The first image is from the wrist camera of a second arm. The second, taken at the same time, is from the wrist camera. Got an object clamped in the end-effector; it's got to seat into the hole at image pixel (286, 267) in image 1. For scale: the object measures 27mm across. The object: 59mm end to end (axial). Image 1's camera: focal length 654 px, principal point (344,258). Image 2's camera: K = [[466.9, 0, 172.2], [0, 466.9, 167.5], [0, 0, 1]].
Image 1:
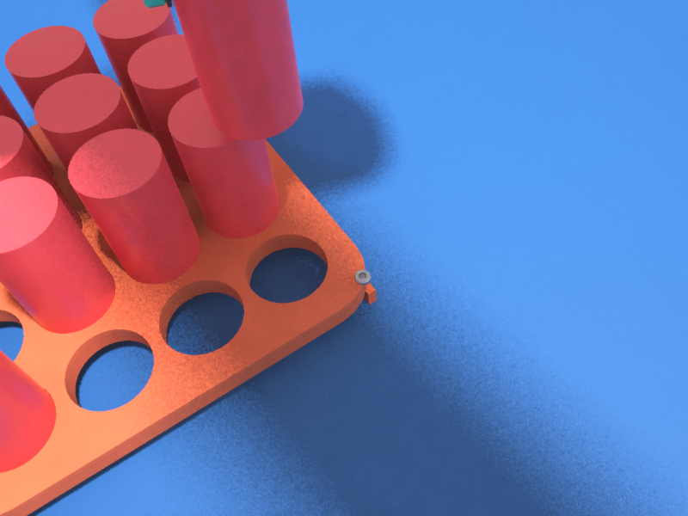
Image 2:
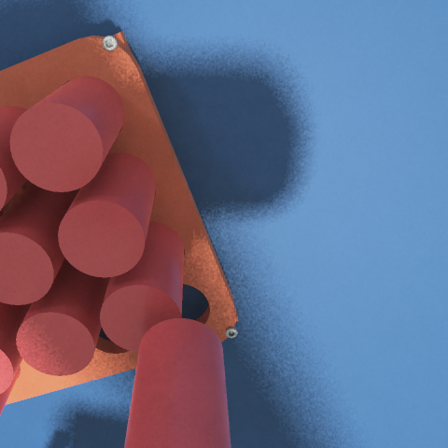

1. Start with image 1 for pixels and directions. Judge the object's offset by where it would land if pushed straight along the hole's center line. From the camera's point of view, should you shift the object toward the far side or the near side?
The near side
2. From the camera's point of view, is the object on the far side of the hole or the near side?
The far side
